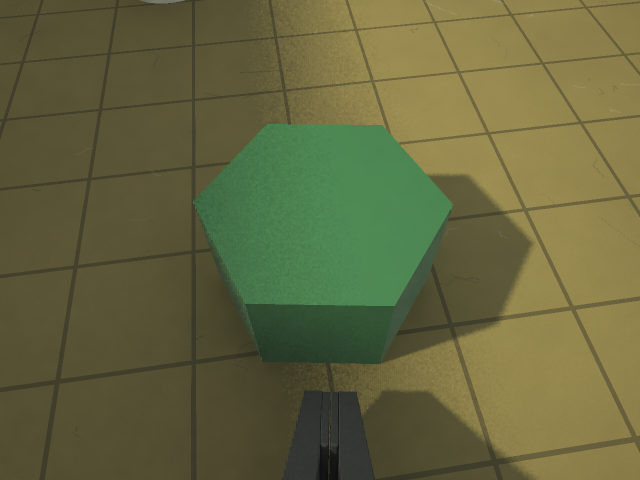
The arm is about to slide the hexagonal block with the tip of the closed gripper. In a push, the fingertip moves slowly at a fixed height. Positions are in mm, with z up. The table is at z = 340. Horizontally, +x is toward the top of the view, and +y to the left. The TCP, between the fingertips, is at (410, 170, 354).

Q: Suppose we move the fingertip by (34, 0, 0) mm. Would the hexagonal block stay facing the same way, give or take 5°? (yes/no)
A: yes
